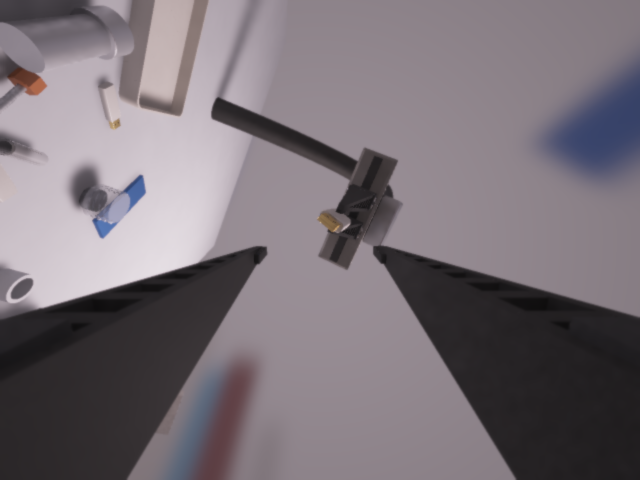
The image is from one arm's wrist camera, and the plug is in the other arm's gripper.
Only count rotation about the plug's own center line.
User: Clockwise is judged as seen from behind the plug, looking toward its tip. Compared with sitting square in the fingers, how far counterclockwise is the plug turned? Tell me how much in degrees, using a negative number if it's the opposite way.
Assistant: 15
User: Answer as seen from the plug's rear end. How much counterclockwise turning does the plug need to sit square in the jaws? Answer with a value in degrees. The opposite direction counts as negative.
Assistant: -15
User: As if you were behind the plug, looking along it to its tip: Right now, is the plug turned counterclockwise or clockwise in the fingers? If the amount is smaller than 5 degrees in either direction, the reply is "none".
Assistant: counterclockwise
